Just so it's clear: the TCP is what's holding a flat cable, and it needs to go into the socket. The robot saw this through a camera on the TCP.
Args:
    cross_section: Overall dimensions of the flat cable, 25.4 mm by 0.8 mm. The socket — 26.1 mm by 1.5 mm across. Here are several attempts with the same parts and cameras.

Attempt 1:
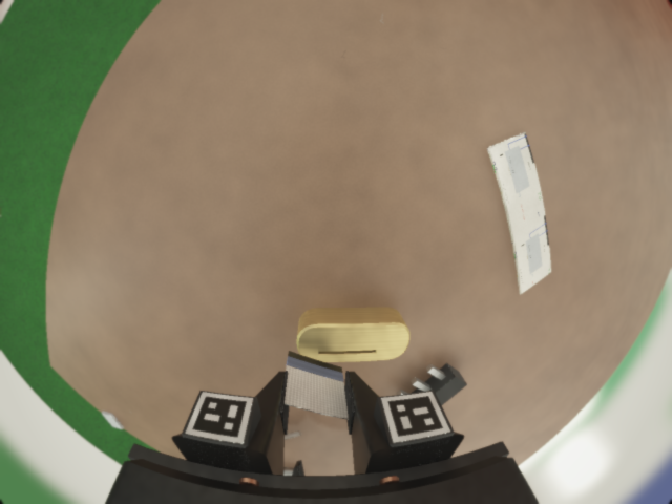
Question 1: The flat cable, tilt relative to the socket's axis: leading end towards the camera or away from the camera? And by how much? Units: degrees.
Away, 2.2°

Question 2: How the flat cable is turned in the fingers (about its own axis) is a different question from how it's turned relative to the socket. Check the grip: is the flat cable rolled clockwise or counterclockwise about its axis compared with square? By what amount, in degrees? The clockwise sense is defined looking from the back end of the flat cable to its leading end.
Clockwise, 22.3°
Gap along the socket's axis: 3.2 mm

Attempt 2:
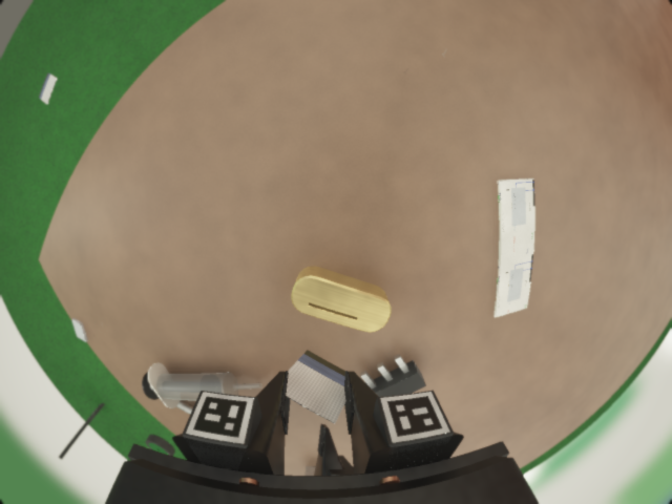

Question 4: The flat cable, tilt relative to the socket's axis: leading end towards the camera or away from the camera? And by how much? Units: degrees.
Away, 7.7°

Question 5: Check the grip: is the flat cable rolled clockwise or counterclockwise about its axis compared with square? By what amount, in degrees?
Clockwise, 21.9°
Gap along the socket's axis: 25.1 mm
